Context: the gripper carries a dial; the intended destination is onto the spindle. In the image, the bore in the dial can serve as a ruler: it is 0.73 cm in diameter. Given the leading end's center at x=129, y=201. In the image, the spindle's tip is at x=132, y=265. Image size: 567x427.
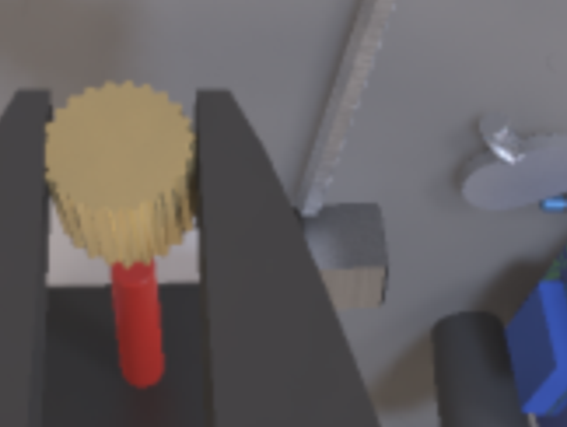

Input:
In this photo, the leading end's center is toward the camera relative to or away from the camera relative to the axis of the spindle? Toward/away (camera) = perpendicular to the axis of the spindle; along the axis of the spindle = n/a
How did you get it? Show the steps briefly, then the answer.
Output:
Leading end at x=129, y=201, spindle at x=132, y=265
Gap along the axis ≈ 28.6 mm
Pushed straight on, it lands at x=139, y=312
Its miss has a component of 47.9 px toward the camera
Scale that way ≈ 5.76 px/mm
Offset = 47.9 / 5.76 = 8.3 mm
Answer: Toward
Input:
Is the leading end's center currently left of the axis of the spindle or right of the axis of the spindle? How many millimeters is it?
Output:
Right, 0.4 mm
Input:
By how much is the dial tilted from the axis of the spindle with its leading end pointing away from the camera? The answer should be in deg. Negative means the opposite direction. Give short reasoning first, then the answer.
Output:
If it were straight, the dial would be seen about 35° from end-on
It's seen about 30° from end-on
Its rear end leans 35 - 30 = 5° toward the camera, so its leading end points away from the camera
Answer: 5
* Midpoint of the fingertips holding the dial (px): x=123, y=113
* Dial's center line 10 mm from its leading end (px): x=120, y=161
